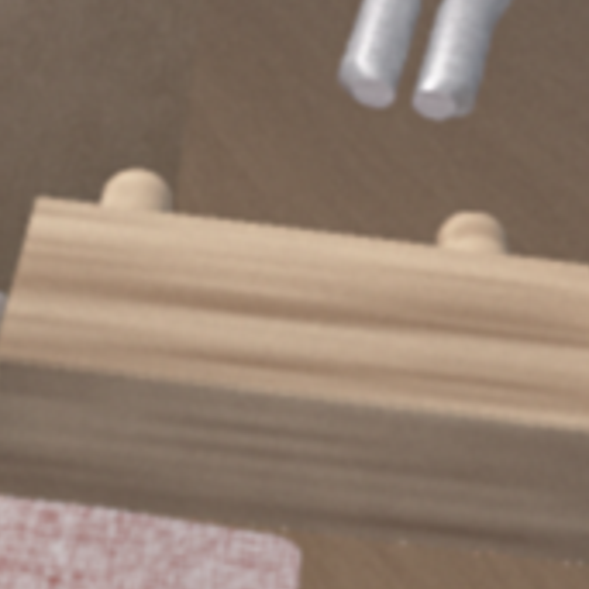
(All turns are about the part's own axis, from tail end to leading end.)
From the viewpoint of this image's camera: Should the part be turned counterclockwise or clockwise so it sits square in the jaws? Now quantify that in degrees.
Counterclockwise, 8°

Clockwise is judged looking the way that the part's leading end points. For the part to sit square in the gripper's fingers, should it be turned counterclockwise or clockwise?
Counterclockwise
